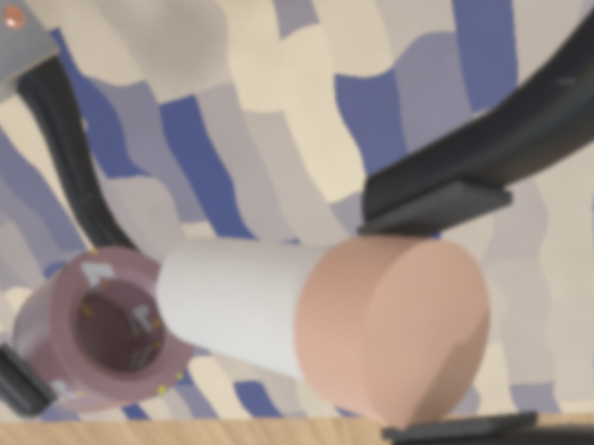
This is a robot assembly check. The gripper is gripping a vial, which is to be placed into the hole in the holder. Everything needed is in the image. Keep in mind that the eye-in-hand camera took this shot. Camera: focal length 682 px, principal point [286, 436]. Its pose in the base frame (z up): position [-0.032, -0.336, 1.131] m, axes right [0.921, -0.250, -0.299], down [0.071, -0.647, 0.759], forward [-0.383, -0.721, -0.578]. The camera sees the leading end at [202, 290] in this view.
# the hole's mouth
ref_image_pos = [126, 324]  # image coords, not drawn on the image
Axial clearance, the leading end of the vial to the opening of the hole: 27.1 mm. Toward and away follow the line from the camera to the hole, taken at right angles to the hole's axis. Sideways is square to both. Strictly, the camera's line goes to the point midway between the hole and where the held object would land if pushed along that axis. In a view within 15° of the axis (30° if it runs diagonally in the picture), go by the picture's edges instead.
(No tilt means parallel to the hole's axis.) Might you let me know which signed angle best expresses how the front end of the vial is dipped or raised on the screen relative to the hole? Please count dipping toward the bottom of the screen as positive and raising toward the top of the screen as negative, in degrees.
-18°
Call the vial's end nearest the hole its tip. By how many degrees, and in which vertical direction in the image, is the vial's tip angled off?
18° up
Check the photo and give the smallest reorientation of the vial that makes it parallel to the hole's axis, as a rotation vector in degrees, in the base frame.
[-10, 10, 13]
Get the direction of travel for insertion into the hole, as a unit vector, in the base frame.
[-0.84, -0.48, -0.25]
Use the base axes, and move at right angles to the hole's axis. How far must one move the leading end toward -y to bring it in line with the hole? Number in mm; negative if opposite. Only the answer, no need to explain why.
-0.5
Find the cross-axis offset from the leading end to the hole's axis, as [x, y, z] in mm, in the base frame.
[-0.3, 0.5, 0.2]
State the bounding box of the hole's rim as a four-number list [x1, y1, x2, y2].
[80, 276, 169, 371]
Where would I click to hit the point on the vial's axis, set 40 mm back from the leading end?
[395, 331]
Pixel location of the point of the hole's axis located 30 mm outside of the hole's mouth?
[208, 284]
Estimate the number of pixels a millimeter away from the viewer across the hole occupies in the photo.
5.0
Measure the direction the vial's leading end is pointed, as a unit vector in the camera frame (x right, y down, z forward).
[-0.60, -0.27, 0.75]
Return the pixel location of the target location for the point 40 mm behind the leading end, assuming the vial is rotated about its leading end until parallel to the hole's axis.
[391, 199]
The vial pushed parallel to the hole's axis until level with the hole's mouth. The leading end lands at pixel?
[129, 325]
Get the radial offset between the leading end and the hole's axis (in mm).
0.6 mm
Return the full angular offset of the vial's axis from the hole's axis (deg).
19°
